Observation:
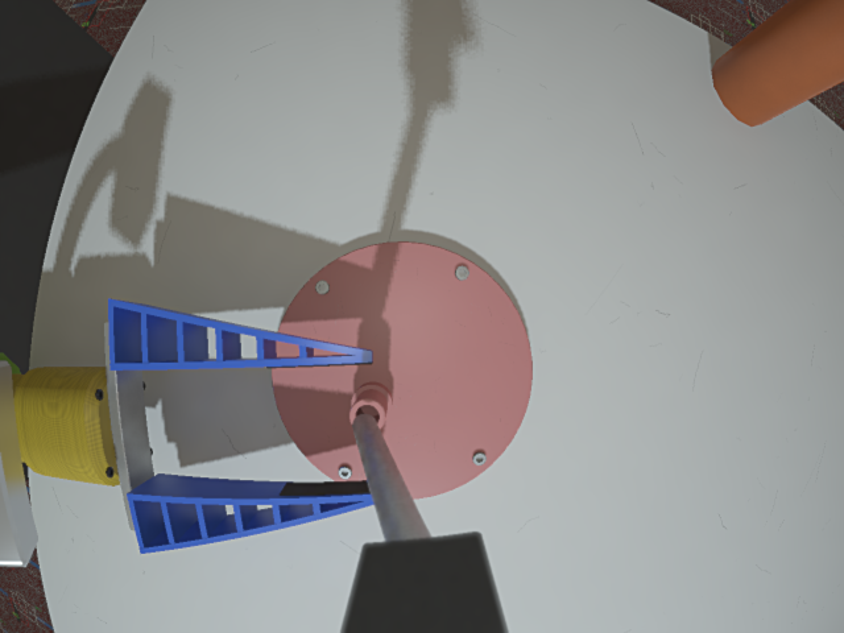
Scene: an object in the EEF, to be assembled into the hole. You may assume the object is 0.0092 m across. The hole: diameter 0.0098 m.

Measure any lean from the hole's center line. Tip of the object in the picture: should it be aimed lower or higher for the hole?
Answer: lower

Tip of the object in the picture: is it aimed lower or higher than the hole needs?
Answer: higher

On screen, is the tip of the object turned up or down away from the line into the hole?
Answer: up

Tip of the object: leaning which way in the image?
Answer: Left
